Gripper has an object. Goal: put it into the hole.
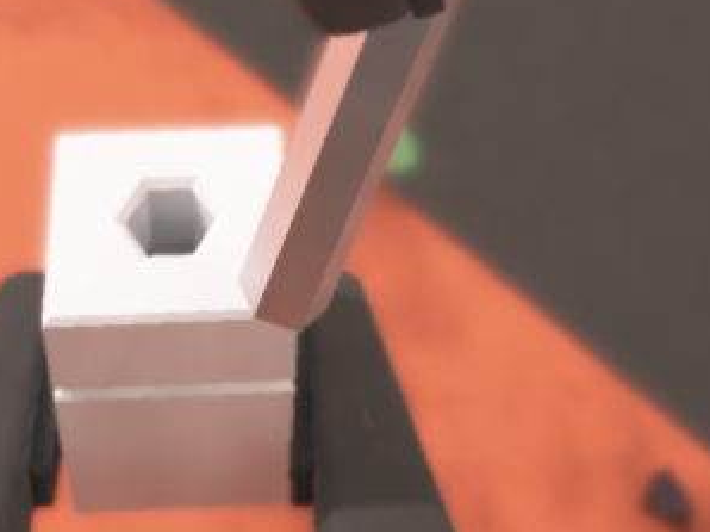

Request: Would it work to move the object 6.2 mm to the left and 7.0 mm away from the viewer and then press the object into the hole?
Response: No. Tilt the object's rear end 16 degrees to the left and 11 degrees toward the viewer, pivoting on its tip. Roll it 13 degrees anticlockwise, as seen from its rear end. Then make that move, and guide it straight in.
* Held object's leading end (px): (280, 298)
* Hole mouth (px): (170, 216)
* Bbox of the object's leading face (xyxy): [237, 263, 322, 334]
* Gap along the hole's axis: 2.3 mm
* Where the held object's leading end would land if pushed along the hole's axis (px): (279, 322)
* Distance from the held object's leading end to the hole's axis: 9.3 mm
